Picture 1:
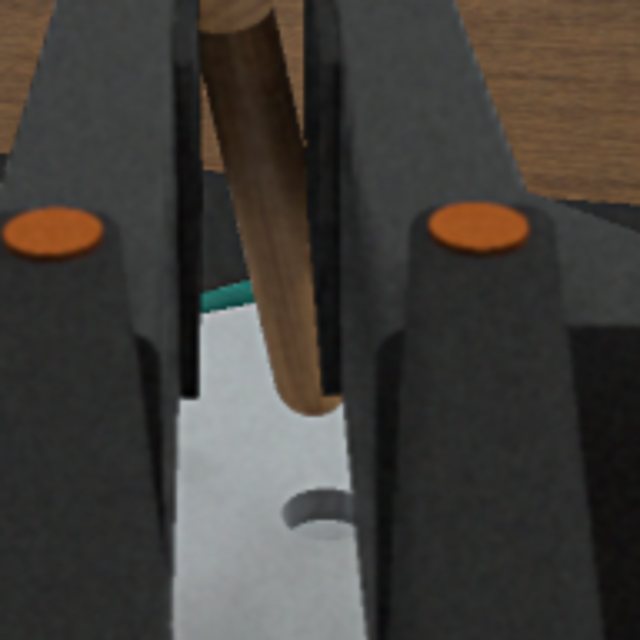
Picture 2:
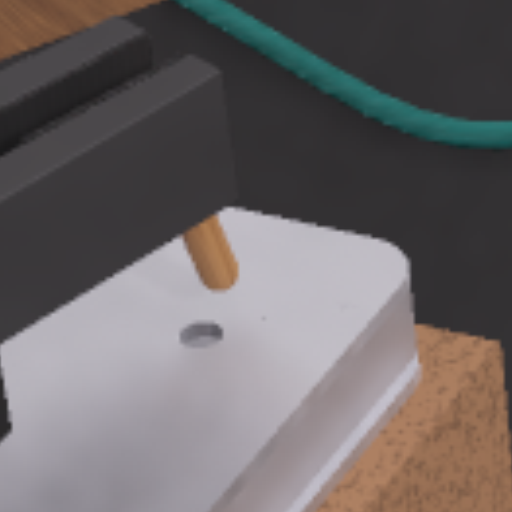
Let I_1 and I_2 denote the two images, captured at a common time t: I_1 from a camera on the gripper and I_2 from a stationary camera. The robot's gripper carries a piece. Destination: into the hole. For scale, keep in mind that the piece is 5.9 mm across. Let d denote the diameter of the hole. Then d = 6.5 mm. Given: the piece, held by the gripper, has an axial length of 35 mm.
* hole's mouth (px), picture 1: (326,513)
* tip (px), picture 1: (320,406)
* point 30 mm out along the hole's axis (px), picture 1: (324,127)
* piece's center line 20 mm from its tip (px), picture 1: (270,183)
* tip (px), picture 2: (225,287)
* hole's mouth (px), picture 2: (201,334)
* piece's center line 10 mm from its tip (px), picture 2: (201,231)
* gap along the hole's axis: 5.2 mm
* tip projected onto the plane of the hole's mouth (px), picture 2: (229,316)
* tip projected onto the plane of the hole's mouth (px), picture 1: (320,469)
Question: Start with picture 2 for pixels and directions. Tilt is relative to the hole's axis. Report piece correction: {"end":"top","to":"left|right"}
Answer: {"end":"top","to":"right"}
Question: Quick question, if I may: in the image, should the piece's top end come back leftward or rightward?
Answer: It should come back 14° rightward.
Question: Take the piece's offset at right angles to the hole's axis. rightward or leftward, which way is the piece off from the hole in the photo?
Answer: rightward
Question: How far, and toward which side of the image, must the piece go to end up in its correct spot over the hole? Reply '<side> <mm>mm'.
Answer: left 4.5mm
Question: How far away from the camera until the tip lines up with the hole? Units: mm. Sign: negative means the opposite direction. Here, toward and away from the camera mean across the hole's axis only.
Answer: -3.5
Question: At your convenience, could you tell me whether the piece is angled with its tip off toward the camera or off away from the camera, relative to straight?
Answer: Toward
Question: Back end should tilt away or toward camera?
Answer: toward
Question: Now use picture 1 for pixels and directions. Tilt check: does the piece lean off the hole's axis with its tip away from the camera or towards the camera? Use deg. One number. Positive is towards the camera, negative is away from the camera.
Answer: -10
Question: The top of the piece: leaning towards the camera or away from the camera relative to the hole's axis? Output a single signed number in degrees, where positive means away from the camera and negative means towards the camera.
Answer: -10
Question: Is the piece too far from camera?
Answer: Yes
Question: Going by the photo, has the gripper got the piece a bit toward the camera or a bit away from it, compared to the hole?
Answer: A bit away from the camera, 5.7 mm.
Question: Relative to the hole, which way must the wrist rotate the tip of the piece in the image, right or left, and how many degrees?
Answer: Left, 10 degrees
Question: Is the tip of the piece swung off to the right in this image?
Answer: Yes.
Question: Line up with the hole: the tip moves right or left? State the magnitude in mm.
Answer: 0.4 mm right
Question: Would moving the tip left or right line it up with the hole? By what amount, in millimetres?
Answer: 0.4 mm right
